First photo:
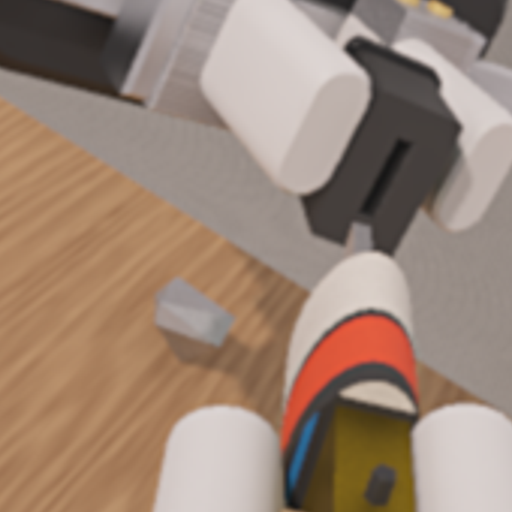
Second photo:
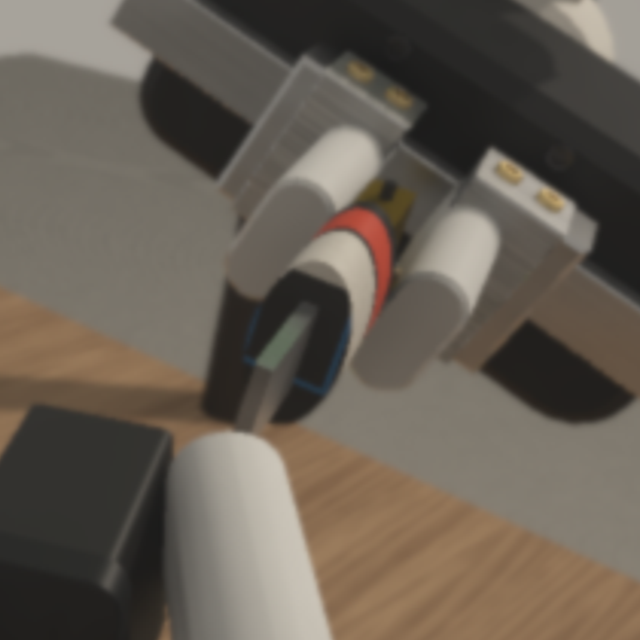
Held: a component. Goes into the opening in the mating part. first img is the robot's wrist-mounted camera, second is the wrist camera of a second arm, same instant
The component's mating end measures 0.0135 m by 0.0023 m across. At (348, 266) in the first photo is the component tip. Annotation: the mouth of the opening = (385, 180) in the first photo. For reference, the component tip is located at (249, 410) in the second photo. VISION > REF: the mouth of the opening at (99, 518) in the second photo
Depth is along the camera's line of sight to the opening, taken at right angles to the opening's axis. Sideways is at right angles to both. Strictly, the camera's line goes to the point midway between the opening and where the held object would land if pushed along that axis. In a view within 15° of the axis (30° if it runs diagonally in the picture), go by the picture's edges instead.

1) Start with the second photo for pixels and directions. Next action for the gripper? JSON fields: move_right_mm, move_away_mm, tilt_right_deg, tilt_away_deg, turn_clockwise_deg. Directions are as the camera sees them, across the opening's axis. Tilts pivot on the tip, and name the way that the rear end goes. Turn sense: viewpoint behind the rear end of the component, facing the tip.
{"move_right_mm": -10.8, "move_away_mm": -0.9, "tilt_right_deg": -9, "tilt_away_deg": -3, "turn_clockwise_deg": 11}

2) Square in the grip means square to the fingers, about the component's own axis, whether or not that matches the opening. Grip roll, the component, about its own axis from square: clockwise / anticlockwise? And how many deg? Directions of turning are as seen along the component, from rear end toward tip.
Clockwise, 16°

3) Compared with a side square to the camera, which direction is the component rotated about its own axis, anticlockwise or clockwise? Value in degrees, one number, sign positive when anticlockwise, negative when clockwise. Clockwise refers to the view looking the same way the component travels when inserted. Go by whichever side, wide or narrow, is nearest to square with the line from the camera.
-14
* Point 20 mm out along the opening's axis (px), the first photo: (412, 237)
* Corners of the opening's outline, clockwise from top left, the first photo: (398, 139), (413, 145), (372, 219), (358, 214)
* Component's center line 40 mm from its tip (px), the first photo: (347, 456)
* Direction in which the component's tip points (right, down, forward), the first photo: [0.04, -0.47, 0.88]
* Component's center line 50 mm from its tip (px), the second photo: (353, 267)
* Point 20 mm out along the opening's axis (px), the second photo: (149, 411)
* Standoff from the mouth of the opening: 29.3 mm
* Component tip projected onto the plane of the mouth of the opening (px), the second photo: (194, 568)
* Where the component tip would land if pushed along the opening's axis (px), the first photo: (317, 177)

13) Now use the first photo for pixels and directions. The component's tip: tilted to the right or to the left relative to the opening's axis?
Right

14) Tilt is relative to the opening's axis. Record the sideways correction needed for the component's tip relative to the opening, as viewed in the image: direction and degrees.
Left, 9°
